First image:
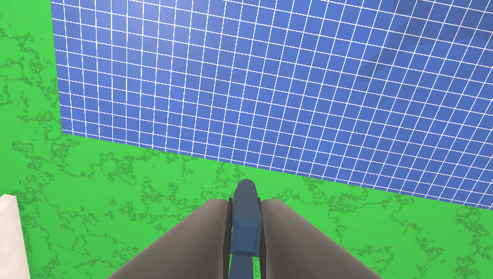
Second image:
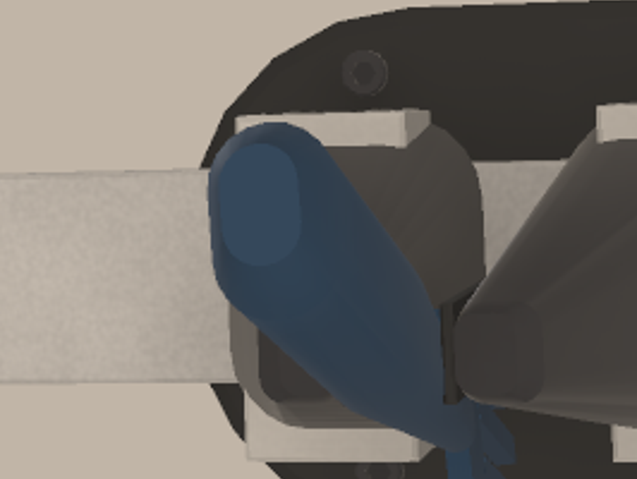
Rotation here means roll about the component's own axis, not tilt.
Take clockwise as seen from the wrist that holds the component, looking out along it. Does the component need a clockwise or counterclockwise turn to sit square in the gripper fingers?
counterclockwise
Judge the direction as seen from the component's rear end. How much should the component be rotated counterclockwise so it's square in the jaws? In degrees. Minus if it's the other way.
6
